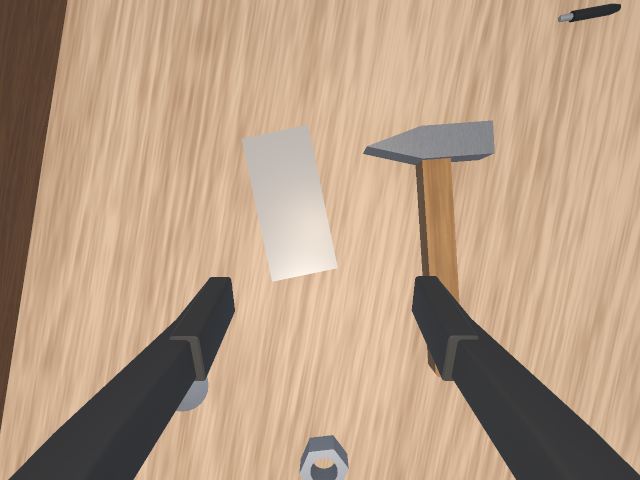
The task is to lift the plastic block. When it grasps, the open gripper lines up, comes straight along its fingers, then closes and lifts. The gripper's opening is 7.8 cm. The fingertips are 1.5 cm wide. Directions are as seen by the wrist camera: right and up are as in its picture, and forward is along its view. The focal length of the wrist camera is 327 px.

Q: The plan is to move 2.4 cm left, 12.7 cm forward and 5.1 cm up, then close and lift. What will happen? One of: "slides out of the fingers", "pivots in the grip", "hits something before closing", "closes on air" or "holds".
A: holds

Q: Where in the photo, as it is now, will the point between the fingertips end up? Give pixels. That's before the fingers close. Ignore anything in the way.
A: (293, 207)

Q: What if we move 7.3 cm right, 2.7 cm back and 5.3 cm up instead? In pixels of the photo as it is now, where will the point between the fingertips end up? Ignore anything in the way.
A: (532, 157)

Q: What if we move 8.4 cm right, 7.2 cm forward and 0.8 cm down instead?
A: (449, 288)

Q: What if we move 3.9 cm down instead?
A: (323, 384)

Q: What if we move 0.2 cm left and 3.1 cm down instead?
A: (318, 366)

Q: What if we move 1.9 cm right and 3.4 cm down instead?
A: (367, 372)

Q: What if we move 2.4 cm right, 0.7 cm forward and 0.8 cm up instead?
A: (375, 275)

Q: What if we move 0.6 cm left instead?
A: (310, 294)
